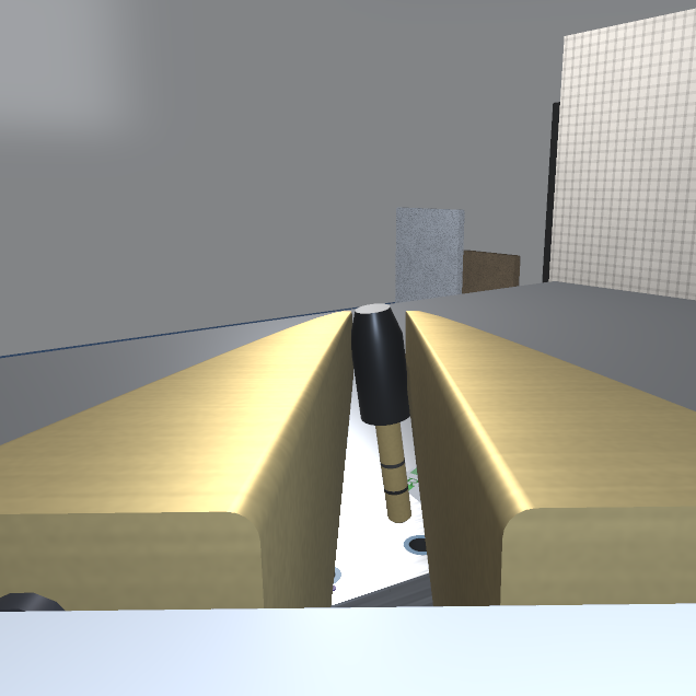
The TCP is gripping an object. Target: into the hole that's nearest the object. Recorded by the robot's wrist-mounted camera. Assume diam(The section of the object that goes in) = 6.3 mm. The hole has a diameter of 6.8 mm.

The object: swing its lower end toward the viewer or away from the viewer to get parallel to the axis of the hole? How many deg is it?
5° toward

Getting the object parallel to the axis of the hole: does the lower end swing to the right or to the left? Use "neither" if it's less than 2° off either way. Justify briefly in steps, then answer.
Lower end at (400, 518)
50 mm back along its center line: (376, 338)
If it were straight, that would be at (402, 333)
The difference has a component of 25.7 px to the left
At about 4.1 px/mm, that's 25.7 / 4.1 = 6.3 mm
Its upper end leans asin(6.3 / 50) = 7° that way, so its lower end points to the right
Answer: left

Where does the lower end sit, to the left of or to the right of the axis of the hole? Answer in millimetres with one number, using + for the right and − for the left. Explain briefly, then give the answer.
Lower end at (400, 518), hole at (421, 544)
Gap along the axis ≈ 9.8 mm
Pushed straight in, it lands at (399, 552)
Its miss has a component of 21.6 px to the left
Scale that way ≈ 3.72 px/mm
Offset = 21.6 / 3.72 = 5.8 mm
Answer: -5.8

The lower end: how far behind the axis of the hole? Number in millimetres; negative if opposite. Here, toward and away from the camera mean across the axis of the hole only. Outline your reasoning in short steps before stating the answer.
Lower end at (400, 518), hole at (421, 544)
Gap along the axis ≈ 9.8 mm
Pushed straight in, it lands at (399, 552)
Its miss has a component of 8.2 px toward the viewer
Scale that way ≈ 2.07 px/mm
Offset = 8.2 / 2.07 = 4.0 mm
Answer: -4.0
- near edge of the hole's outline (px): (421, 551)
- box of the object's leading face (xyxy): [391, 513, 408, 523]
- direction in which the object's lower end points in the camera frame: [0.12, 0.95, 0.28]
